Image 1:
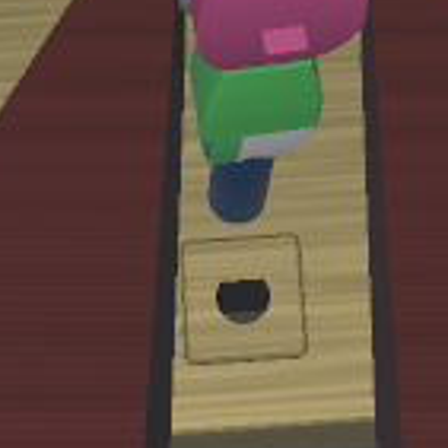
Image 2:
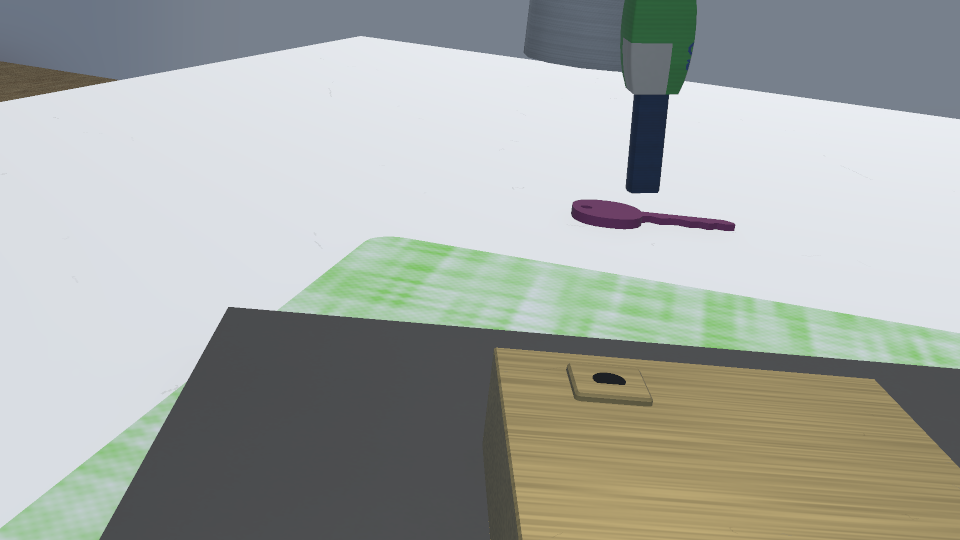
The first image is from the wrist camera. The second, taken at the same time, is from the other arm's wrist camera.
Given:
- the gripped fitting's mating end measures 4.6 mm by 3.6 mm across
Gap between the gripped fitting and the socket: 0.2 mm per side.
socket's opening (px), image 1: [243, 296]
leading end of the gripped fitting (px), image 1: [236, 197]
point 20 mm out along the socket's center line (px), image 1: [239, 243]
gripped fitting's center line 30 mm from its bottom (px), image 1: [263, 39]
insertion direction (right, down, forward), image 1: [0.00, 0.45, 0.89]
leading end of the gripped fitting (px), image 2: [642, 190]
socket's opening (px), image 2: [609, 379]
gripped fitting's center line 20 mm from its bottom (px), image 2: [656, 42]
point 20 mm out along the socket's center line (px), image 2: [630, 250]
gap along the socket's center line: 29.0 mm
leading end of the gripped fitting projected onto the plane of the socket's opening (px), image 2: [610, 383]
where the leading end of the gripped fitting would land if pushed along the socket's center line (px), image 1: [241, 281]

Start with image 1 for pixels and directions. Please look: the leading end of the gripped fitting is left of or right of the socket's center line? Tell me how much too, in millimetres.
left, 0.1 mm

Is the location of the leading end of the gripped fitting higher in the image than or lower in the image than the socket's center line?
higher

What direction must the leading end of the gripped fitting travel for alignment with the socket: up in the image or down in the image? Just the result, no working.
down

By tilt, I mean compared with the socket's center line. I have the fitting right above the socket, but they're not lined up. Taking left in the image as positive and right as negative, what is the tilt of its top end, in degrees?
-4°

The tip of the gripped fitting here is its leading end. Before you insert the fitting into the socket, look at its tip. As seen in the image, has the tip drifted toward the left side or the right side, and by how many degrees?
The left side, 4 degrees

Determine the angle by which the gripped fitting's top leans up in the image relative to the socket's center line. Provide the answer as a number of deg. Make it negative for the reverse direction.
+5
